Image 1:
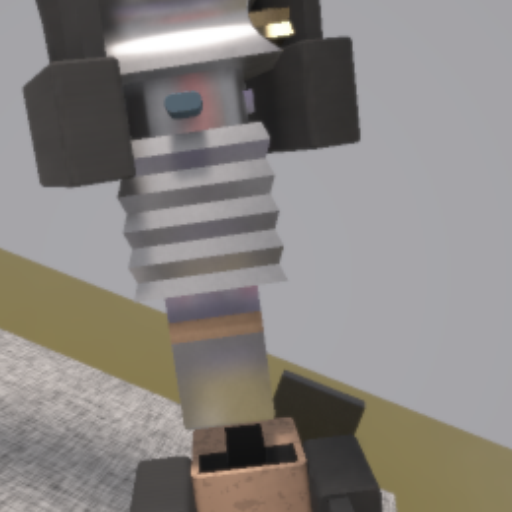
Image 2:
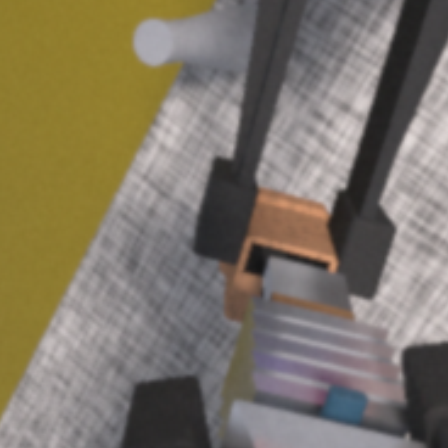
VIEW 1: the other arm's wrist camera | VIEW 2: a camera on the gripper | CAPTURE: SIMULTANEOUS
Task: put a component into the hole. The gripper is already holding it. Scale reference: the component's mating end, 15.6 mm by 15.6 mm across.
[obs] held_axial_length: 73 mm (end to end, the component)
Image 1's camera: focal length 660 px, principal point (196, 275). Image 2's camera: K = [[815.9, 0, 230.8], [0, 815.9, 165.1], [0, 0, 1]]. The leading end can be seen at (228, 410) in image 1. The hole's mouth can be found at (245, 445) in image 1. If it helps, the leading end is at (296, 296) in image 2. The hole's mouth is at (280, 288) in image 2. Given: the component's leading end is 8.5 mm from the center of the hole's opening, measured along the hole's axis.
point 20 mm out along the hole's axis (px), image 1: (231, 344)
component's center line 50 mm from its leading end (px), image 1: (189, 133)
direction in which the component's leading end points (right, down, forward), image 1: [0.14, 0.98, 0.13]
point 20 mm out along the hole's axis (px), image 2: (285, 332)
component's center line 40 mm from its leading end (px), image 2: (310, 420)
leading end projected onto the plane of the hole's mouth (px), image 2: (293, 279)
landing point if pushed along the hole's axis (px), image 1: (234, 453)
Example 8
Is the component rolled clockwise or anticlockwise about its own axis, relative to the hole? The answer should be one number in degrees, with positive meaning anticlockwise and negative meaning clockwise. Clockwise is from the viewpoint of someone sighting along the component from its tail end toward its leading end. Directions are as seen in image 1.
0
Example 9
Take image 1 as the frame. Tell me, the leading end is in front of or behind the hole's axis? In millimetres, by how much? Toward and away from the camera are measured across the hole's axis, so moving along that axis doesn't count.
in front, 2.8 mm
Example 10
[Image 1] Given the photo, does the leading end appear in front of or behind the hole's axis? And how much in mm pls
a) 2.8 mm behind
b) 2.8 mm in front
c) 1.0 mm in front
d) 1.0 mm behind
b
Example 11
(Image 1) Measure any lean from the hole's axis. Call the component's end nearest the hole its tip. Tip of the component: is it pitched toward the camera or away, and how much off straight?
Toward, 4°
